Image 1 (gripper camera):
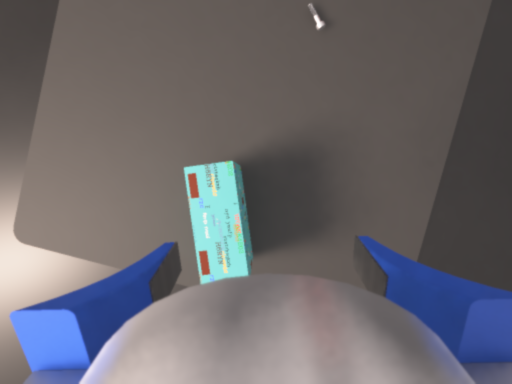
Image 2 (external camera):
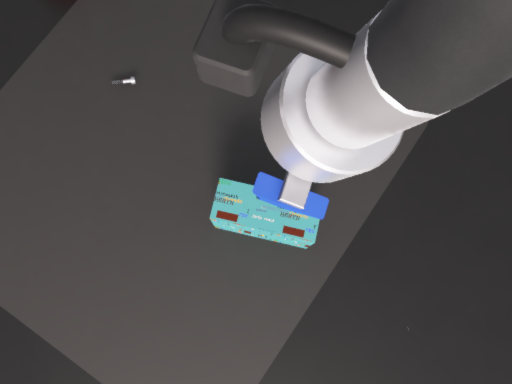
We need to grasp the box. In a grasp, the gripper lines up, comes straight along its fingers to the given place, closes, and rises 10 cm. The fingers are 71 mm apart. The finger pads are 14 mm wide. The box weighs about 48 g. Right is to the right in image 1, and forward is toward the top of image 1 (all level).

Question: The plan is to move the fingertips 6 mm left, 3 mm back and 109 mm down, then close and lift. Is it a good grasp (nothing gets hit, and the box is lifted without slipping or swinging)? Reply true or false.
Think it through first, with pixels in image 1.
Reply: Open fingertips: [214, 221] and [299, 218]
Their height above the table: 30 mm
Way in: a finger hits the box at [206, 250].
Answer: false

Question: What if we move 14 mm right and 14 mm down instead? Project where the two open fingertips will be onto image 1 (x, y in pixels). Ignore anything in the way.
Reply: [219, 247] and [374, 242]

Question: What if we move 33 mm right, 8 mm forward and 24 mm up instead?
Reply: [260, 254] and [493, 247]

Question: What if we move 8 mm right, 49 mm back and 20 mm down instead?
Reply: [209, 342] and [353, 339]
